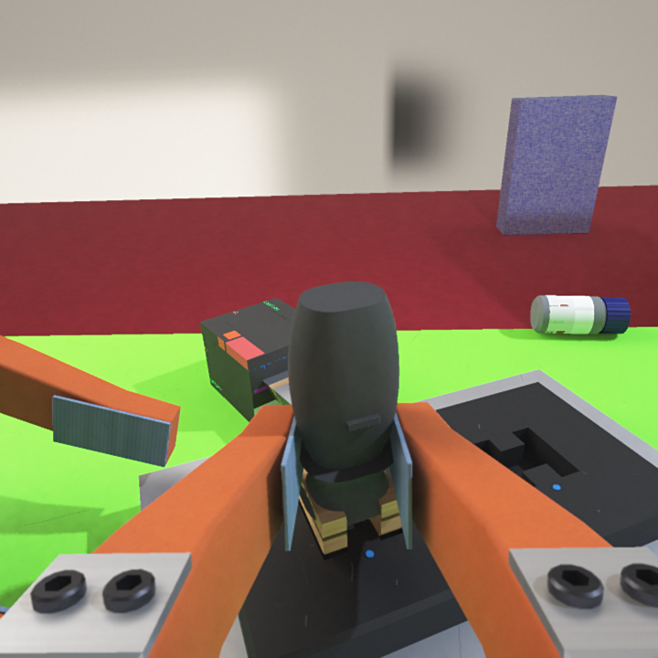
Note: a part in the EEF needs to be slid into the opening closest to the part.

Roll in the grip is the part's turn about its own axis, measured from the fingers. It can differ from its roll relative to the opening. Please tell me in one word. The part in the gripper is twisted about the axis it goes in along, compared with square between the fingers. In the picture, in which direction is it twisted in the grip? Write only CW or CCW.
CCW
